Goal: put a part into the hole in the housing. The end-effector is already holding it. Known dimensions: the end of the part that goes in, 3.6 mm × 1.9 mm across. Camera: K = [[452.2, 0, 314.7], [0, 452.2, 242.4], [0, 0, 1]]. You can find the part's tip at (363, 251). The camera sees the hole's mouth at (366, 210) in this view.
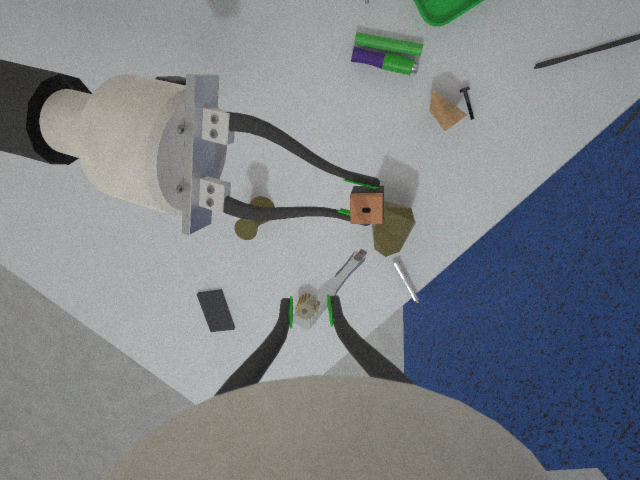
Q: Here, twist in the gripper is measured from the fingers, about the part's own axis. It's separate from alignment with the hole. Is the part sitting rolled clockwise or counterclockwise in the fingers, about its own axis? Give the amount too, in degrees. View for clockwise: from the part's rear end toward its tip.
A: Hard to tell from this view: somewhere between 29.0° clockwise and 4.0° counterclockwise. I'd look again from closer, or from another side.
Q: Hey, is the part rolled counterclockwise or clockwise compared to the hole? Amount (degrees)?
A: Can't tell exactly from this view: probably between 37.0° clockwise and 4.0° clockwise. I'd look again from closer, or from another side.
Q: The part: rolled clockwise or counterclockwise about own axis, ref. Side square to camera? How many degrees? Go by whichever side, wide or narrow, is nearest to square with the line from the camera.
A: Hard to tell from this view: probably between 0.0° and 33.0° counterclockwise. A closer look or another angle would help.
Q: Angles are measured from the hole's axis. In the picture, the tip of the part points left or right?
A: right
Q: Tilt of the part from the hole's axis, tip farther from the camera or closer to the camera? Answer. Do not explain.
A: Closer
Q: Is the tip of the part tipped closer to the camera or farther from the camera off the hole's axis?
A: Closer
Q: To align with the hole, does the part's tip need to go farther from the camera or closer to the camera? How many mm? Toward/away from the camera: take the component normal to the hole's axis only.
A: Closer, 16.9 mm
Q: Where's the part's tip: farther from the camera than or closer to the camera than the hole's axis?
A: Farther
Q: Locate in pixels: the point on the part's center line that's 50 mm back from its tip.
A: (312, 308)
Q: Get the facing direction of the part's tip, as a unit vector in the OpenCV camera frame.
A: [0.47, -0.43, 0.77]
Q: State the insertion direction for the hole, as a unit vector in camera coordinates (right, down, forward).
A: [0.16, -0.34, 0.93]
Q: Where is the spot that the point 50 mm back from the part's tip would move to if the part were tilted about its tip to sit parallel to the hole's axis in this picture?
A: (354, 299)
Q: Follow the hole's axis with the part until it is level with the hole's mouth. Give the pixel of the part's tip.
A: (365, 243)
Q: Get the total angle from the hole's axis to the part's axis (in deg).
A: 20.7°
